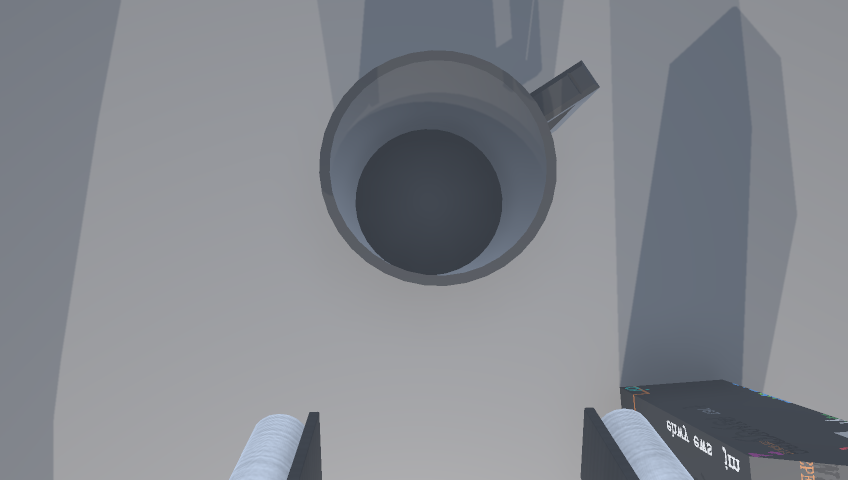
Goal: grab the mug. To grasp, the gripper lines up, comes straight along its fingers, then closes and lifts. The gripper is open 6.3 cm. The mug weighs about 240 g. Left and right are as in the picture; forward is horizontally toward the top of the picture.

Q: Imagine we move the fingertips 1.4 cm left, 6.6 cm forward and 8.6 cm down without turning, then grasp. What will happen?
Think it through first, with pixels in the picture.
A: Open fingertips: (318, 211) and (479, 210)
Their height above the table: 6.6 cm
Way in: a finger hits the mug at (502, 253).
Answer: A finger hits the mug on the way in.

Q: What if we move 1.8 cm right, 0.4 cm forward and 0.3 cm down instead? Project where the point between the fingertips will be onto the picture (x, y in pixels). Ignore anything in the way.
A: (524, 424)

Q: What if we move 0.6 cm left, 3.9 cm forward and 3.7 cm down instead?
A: (422, 282)

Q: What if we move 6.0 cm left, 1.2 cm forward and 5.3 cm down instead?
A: (257, 361)
